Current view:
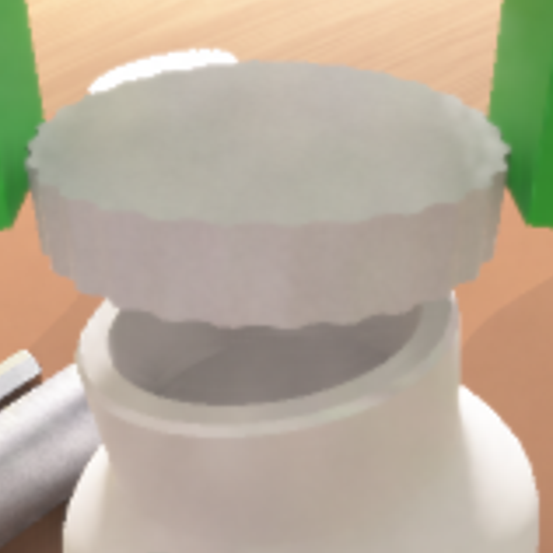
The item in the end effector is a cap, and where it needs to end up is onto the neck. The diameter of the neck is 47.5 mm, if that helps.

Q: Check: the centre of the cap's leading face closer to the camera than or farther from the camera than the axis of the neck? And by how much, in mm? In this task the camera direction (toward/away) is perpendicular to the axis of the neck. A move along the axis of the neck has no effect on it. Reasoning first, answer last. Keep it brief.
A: Bottom at (268, 211), neck at (262, 310)
Gap along the axis ≈ 11.4 mm
Pushed straight on, it lands at (281, 289)
Its miss has a component of 18.5 px farther from the camera
Scale that way ≈ 3.95 px/mm
Offset = 18.5 / 3.95 = 4.7 mm
Answer: 4.7 mm farther

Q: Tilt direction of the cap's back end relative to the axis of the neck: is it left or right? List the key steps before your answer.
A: Bottom at (268, 211)
10 mm back along its center line: (267, 136)
If it were straight, that would be at (255, 137)
The difference has a component of 12.4 px right
At about 8.91 px/mm, that's 12.4 / 8.91 = 1.4 mm
Its back end leans asin(1.4 / 10) = 8° that way, so its bottom points left
Answer: right

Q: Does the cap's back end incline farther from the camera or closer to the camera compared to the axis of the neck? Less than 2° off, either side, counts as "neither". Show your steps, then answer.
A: Bottom at (268, 211)
10 mm back along its center line: (267, 136)
If it were straight, that would be at (255, 137)
The difference has a component of 0.6 px closer to the camera
At about 2.93 px/mm, that's 0.6 / 2.93 = 0.2 mm
Its back end leans asin(0.2 / 10) = 1° that way, so its bottom points farther from the camera
Answer: neither

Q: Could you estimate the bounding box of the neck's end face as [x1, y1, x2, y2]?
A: [81, 228, 450, 423]

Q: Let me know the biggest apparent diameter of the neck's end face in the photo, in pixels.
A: 373

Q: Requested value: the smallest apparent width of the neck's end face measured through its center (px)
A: 189

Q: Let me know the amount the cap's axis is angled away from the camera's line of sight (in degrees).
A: 64

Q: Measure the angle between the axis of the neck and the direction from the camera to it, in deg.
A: 59
